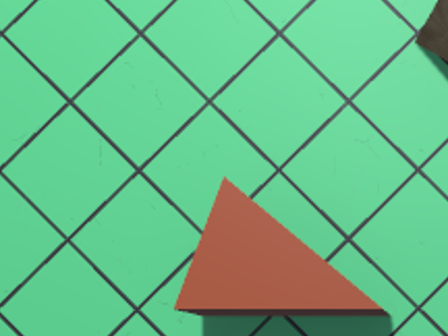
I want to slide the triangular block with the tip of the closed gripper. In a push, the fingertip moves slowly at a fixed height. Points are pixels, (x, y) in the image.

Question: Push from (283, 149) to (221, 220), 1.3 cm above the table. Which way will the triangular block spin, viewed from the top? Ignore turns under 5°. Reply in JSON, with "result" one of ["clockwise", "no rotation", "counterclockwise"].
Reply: {"result": "counterclockwise"}
